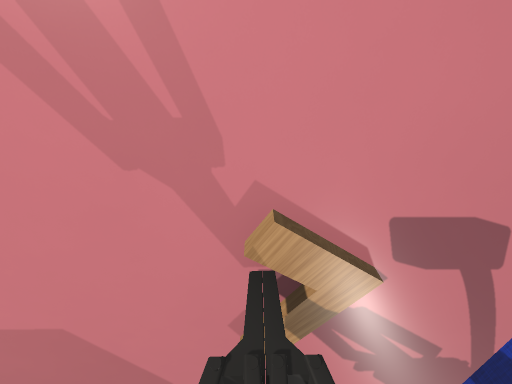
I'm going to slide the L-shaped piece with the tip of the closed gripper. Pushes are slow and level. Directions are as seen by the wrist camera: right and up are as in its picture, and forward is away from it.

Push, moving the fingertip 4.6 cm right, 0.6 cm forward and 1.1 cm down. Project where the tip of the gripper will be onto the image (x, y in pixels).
[333, 290]

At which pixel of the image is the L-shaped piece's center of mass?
[299, 297]

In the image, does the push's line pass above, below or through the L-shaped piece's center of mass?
Above it

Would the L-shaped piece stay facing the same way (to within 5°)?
No.
